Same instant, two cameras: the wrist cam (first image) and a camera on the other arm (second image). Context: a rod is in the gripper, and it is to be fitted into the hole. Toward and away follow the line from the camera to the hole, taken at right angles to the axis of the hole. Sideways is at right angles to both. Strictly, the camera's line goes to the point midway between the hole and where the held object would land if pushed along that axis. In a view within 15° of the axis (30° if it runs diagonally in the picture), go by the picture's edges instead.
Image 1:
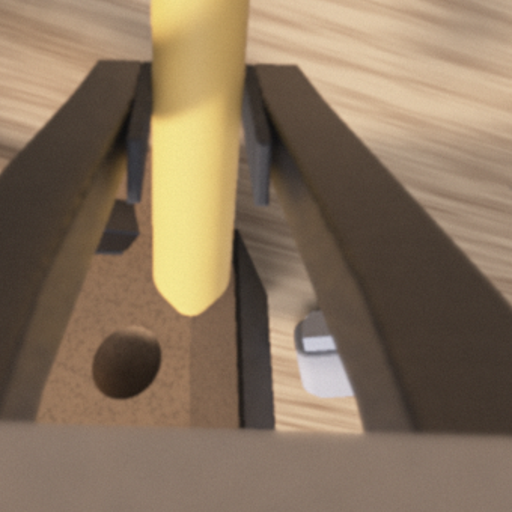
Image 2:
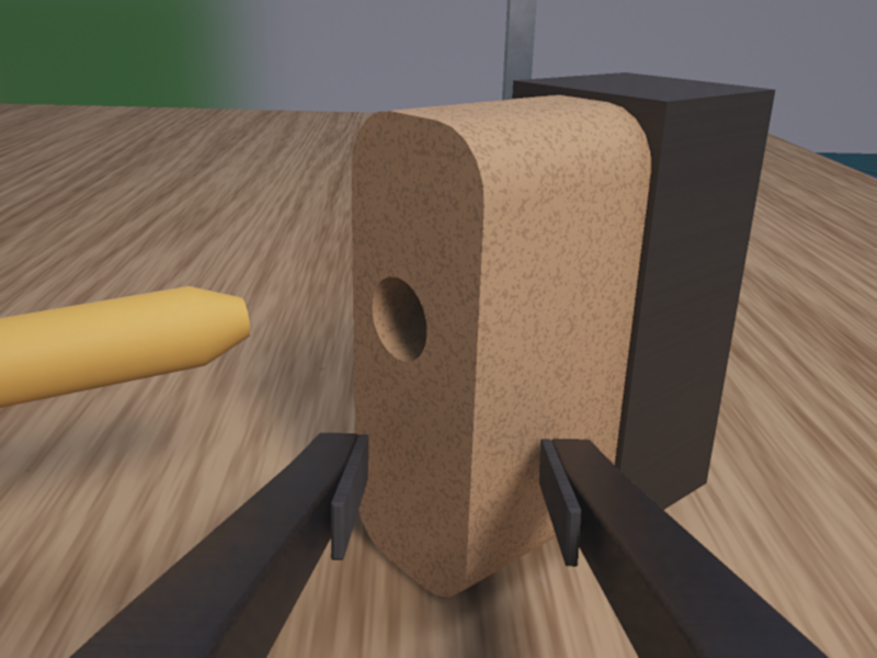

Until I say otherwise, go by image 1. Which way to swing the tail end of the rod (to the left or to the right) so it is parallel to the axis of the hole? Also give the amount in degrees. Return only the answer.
Left, 16.4 degrees
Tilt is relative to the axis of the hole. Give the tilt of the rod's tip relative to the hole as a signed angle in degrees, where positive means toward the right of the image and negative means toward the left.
-16.4°
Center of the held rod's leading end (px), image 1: (190, 298)
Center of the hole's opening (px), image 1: (126, 362)
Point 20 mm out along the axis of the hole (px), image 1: (97, 319)
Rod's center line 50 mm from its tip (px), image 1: (196, 136)
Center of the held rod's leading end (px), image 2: (245, 317)
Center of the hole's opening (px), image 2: (398, 319)
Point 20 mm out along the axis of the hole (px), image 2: (310, 345)
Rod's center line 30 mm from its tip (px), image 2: (80, 348)
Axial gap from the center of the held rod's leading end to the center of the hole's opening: 21 mm
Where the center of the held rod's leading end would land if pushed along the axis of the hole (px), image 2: (335, 294)
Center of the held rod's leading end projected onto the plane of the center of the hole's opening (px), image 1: (216, 346)
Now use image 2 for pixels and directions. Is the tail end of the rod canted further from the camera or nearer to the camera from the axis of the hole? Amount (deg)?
Further, 16.9 degrees
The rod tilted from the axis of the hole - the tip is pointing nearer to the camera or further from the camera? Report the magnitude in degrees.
Nearer, 16.9 degrees
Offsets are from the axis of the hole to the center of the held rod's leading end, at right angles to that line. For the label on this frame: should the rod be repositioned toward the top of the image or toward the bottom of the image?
Bottom
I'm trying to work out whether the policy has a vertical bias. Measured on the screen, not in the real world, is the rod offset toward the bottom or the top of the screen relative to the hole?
Top
